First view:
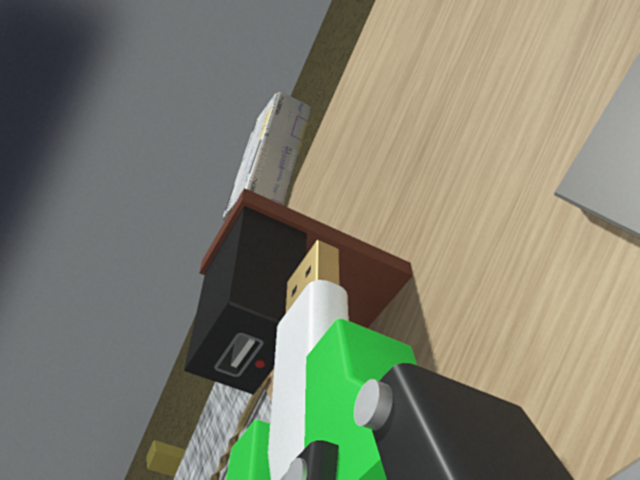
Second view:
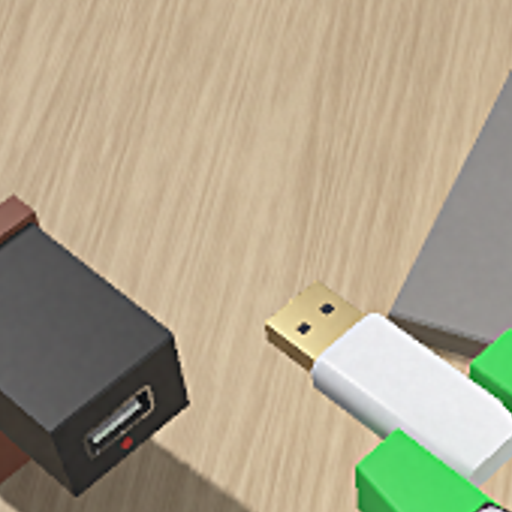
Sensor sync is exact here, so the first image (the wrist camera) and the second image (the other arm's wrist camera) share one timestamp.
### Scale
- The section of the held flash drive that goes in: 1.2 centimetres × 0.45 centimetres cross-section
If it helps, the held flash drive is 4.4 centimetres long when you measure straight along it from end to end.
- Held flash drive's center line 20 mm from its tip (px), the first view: (311, 345)
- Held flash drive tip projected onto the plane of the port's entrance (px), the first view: (312, 252)
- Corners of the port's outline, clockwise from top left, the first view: (240, 334), (260, 342), (236, 375), (216, 368)
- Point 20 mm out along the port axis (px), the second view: (207, 495)
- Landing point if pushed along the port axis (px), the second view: (273, 296)
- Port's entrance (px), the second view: (119, 422)
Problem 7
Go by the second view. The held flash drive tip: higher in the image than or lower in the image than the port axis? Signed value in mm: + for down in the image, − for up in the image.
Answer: -30.7
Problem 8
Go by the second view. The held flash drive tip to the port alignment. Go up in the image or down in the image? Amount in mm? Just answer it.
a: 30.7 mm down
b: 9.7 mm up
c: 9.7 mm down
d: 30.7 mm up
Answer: a
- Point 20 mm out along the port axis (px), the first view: (228, 432)
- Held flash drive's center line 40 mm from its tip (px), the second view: (477, 447)
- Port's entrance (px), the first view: (238, 355)
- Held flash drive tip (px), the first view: (312, 265)
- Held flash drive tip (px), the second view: (291, 309)
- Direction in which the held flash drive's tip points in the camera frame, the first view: [0.00, -0.62, 0.79]
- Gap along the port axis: 4.0 mm
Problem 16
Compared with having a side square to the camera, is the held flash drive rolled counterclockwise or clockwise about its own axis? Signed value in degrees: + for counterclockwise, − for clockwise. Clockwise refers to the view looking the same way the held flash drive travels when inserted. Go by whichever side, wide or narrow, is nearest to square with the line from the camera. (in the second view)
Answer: -29
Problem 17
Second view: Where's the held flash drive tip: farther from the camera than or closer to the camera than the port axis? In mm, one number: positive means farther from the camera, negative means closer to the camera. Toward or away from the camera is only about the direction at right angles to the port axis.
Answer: 14.2
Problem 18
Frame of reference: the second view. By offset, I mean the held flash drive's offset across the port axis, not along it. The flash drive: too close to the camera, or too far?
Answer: Too far
